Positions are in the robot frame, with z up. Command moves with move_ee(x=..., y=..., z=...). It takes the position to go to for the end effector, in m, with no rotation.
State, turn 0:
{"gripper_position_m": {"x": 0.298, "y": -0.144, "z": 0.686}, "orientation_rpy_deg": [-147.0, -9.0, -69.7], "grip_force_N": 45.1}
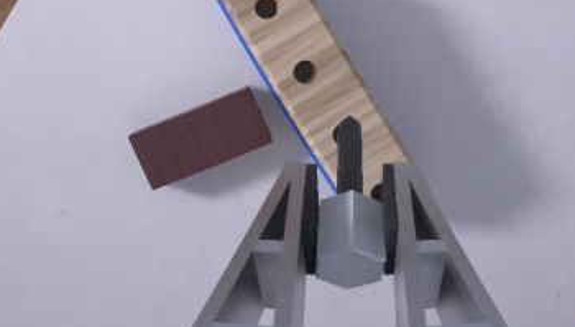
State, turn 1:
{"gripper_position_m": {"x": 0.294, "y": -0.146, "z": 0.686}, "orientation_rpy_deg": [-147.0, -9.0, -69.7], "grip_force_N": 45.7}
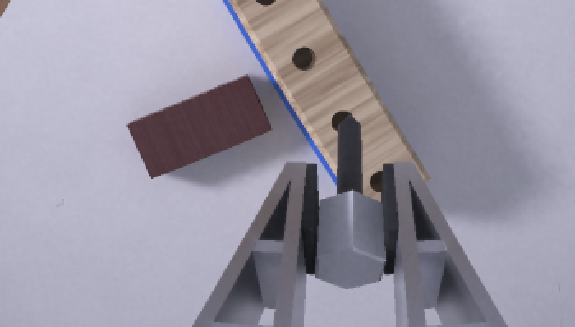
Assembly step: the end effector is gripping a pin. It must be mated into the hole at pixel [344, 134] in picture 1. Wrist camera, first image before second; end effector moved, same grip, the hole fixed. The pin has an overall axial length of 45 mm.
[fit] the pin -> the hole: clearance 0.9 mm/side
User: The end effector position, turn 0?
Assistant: {"x": 0.298, "y": -0.144, "z": 0.686}

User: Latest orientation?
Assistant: [-147.0, -9.0, -69.7]
